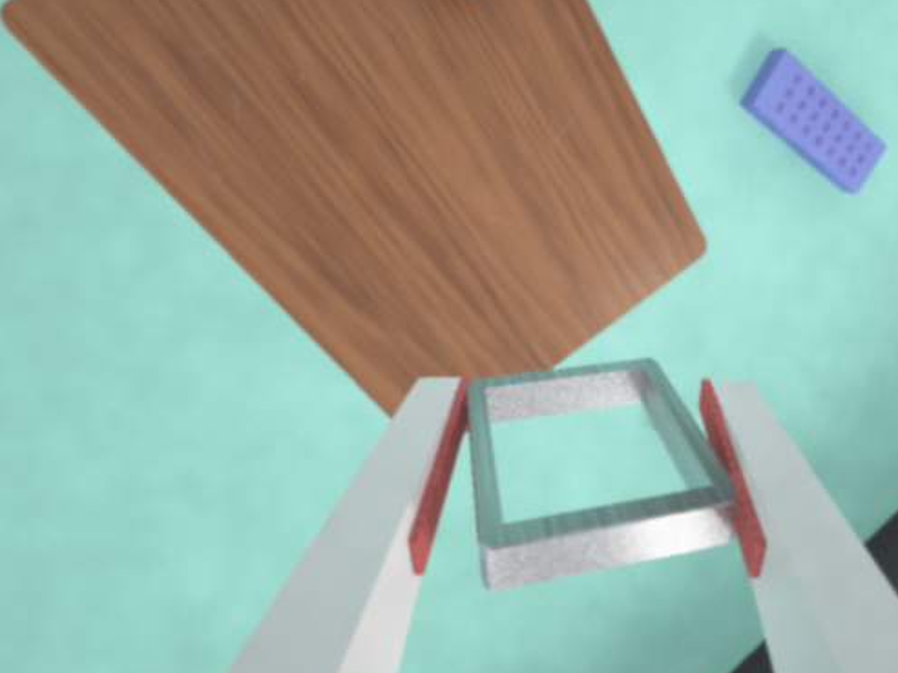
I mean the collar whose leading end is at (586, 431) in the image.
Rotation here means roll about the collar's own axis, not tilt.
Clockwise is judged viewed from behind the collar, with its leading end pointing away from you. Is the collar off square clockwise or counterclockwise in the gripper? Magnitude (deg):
clockwise, 13°
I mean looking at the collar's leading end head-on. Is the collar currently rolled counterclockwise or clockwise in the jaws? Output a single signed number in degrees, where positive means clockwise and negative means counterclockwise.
-13
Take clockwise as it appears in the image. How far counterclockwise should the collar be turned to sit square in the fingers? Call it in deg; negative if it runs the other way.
-13
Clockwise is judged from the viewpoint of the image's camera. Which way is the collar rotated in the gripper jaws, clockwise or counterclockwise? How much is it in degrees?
counterclockwise, 13°
